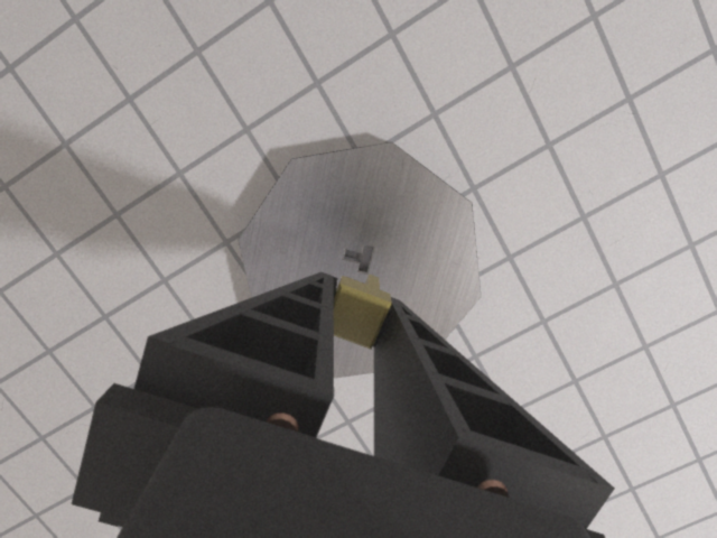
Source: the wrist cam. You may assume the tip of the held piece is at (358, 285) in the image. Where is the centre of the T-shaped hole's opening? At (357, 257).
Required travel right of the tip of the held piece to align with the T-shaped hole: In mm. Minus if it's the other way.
-1.6
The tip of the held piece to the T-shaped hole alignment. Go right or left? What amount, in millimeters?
Left, 1.6 mm
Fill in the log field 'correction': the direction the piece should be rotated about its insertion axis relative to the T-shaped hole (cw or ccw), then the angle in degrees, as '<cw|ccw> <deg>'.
ccw 8
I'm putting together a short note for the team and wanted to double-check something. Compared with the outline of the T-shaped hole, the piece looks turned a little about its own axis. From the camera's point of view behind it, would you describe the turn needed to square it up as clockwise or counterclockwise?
Counterclockwise
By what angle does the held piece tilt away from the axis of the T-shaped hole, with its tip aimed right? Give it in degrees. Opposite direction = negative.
0
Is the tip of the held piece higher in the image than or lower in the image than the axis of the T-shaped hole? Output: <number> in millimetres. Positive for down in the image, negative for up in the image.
2.3
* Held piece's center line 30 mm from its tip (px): (356, 311)
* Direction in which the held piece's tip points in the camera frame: [0.02, -0.25, 0.97]
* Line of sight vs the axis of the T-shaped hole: 13 degrees
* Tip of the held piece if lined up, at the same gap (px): (354, 280)
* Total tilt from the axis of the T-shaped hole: 0 degrees
